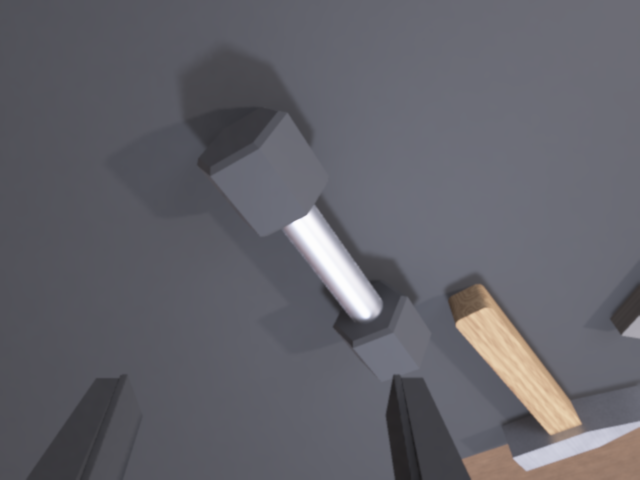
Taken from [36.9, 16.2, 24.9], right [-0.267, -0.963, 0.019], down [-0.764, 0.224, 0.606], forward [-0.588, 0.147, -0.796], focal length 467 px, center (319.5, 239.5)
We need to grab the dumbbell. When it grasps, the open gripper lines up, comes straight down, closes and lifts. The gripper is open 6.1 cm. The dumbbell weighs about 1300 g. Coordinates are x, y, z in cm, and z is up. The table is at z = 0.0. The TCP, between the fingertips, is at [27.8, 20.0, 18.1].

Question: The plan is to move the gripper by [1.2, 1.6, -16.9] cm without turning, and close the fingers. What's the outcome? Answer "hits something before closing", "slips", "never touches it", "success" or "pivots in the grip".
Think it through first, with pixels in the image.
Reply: Open fingertips: [192, 104] and [310, 105]
Their height above the table: 1.2 cm
Way in: clear.
The fingers overlap it by 3.8 cm from their tips.
They meet a corner or a slope.
That's too steep for friction to hold.
Answer: slips
